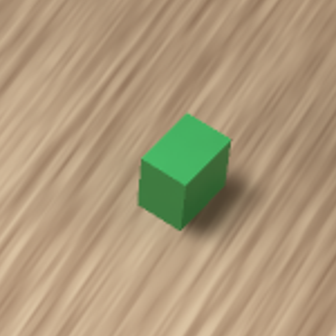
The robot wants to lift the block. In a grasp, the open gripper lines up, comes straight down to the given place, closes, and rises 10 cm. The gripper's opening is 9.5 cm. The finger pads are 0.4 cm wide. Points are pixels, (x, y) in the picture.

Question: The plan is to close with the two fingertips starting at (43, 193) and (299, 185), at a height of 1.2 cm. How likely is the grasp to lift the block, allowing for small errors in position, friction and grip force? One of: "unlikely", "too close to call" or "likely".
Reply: too close to call
